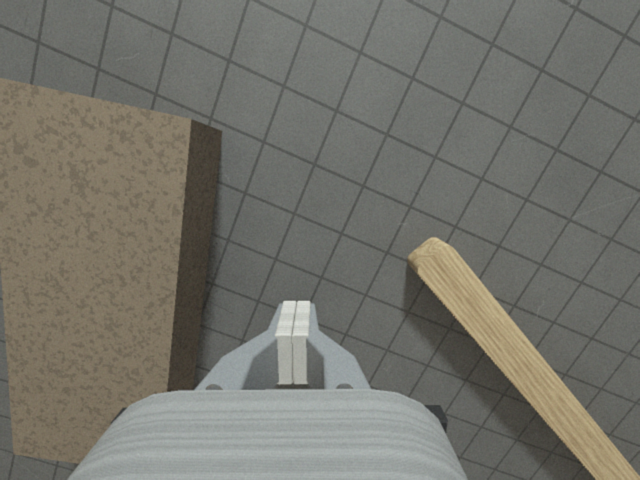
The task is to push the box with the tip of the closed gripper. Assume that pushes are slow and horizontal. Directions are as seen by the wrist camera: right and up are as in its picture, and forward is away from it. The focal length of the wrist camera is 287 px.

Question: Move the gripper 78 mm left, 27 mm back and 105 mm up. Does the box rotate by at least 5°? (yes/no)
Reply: yes
